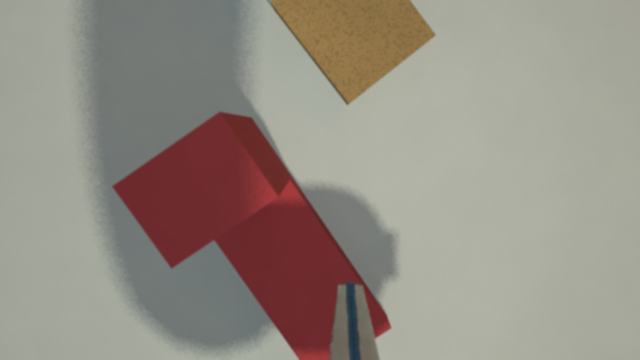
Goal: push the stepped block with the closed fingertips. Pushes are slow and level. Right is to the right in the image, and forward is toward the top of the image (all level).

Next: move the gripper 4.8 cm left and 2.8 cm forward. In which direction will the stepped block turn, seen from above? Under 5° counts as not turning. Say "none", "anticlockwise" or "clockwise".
none

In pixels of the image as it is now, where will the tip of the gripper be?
[193, 206]

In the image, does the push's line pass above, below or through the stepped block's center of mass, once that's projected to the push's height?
Through it
